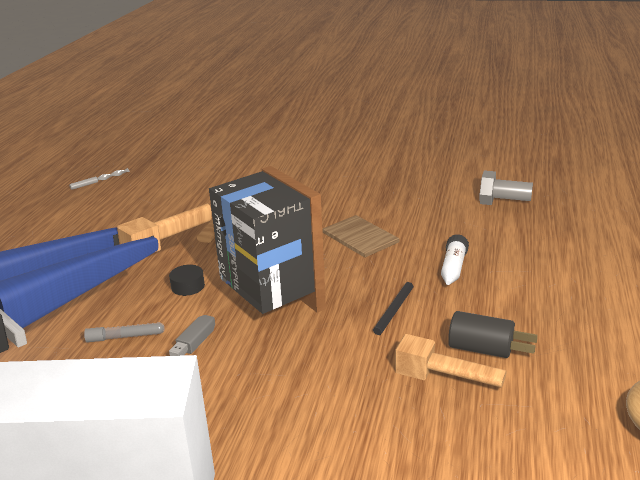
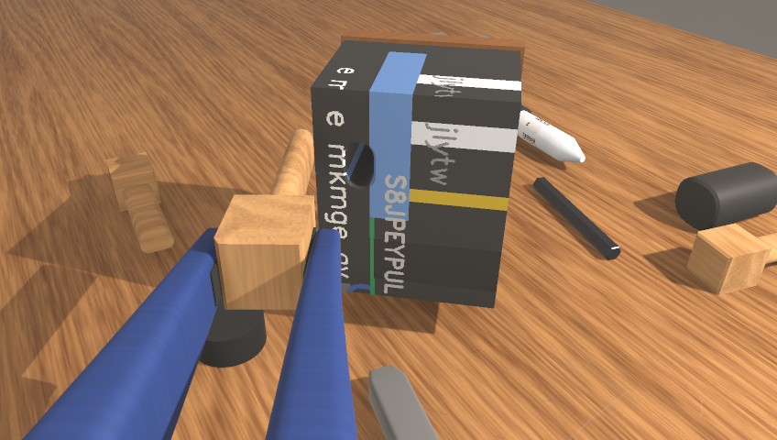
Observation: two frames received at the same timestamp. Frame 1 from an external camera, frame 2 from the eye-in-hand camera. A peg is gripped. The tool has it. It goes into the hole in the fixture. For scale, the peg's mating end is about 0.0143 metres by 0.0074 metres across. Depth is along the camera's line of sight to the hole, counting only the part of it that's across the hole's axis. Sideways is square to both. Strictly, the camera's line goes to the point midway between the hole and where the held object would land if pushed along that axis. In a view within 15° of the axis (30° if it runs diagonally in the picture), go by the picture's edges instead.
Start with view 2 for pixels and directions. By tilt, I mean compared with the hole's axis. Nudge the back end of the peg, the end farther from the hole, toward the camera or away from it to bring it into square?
Away from it

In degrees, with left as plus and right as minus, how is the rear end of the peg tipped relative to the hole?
-7°

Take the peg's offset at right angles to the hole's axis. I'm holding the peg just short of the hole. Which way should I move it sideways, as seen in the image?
Right.

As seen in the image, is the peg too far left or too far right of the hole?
Too far left

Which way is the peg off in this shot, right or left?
It's off to the left.
